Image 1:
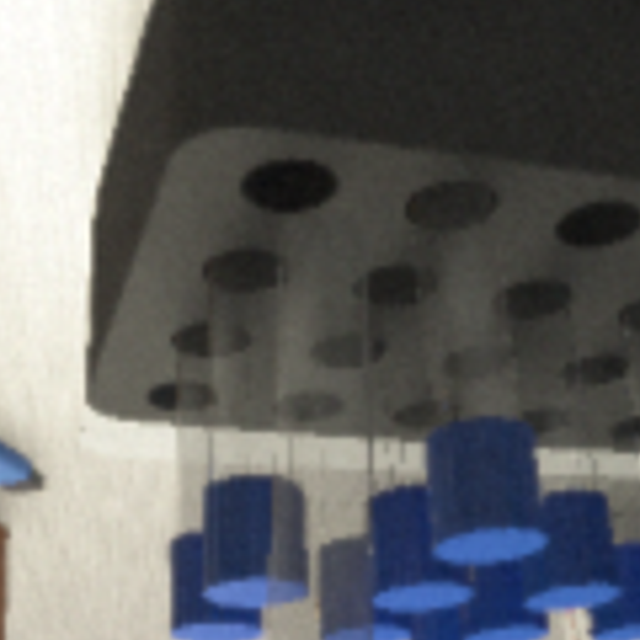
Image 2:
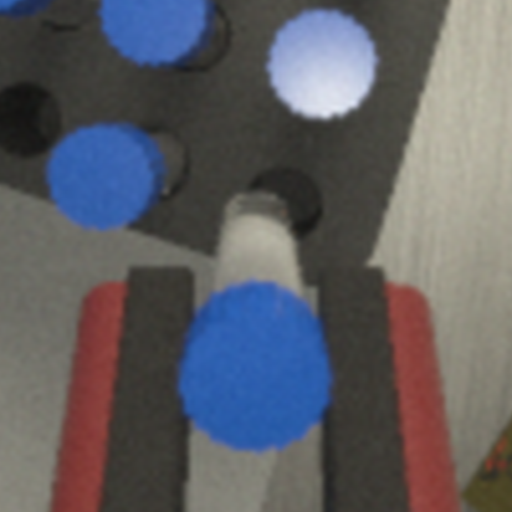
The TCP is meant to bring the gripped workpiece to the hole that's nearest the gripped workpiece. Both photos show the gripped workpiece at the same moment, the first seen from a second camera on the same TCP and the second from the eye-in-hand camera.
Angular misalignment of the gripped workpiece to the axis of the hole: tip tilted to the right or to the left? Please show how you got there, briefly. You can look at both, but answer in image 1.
Tip at [323, 235]
50 mm back along its center line: [321, 602]
If it were straight, that would be at [346, 612]
The difference has a component of 25.1 px to the left
At about 8.94 px/mm, that's 25.1 / 8.94 = 2.8 mm
Its rear end leans asin(2.8 / 50) = 3° that way, so its tip points to the right
=> Right
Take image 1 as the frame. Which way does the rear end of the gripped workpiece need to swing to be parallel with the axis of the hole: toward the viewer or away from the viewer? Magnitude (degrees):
5° away
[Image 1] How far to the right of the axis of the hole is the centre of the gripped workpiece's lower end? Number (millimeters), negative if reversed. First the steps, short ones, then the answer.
Tip at [323, 235], hole at [289, 186]
Gap along the axis ≈ 9.4 mm
Pushed straight in, it lands at [319, 175]
Its miss has a component of 30.8 px to the right
Scale that way ≈ 7.44 px/mm
Offset = 30.8 / 7.44 = 4.1 mm
=> +4.1
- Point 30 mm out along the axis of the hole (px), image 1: [299, 389]
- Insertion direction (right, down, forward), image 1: [-0.05, -0.85, 0.53]
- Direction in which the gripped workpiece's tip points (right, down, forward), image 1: [0.00, -0.80, 0.60]
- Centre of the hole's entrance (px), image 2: [283, 205]
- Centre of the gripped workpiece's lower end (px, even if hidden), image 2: [256, 223]
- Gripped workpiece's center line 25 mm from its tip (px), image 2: [256, 253]
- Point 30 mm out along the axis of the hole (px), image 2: [275, 220]
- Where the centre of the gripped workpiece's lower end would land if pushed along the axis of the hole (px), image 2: [259, 218]
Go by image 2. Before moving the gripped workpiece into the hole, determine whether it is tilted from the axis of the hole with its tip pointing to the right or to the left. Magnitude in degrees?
3° left
